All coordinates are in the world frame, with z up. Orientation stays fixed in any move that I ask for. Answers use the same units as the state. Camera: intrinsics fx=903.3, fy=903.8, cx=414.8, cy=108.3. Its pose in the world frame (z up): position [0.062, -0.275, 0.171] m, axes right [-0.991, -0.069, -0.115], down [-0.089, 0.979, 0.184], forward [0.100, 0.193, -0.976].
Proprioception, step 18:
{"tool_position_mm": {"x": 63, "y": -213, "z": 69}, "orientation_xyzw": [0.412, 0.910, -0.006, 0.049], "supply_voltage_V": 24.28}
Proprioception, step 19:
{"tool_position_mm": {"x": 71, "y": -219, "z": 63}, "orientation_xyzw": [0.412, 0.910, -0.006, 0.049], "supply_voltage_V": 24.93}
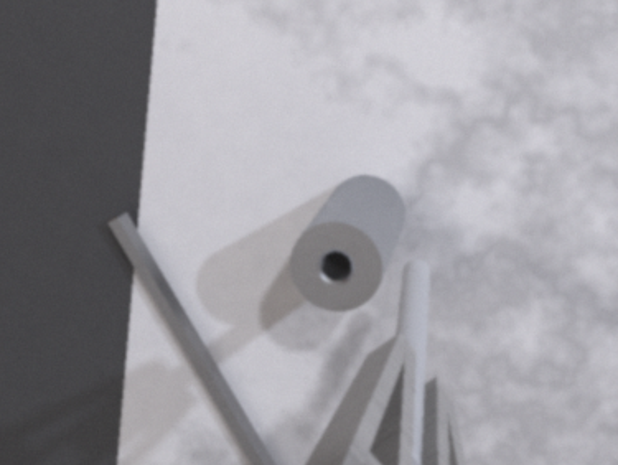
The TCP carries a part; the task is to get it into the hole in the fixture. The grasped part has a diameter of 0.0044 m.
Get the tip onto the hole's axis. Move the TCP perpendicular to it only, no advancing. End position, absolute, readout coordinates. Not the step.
{"x": 84, "y": -218, "z": 63}
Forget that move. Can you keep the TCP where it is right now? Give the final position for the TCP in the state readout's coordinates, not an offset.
{"x": 71, "y": -219, "z": 63}
